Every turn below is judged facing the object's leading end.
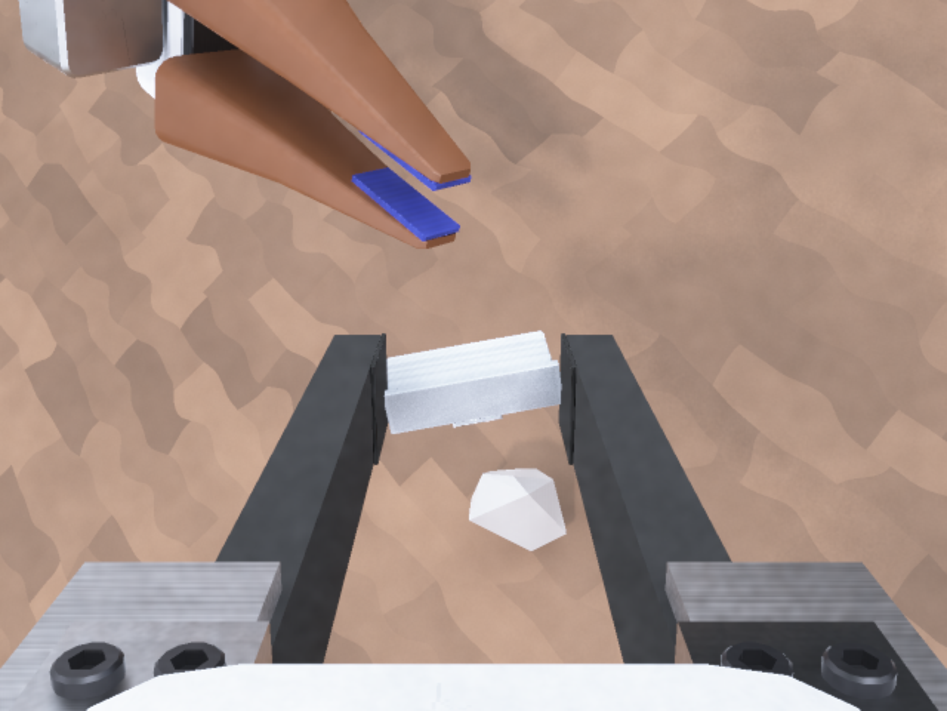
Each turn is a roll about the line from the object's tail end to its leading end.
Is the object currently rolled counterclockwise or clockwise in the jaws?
clockwise
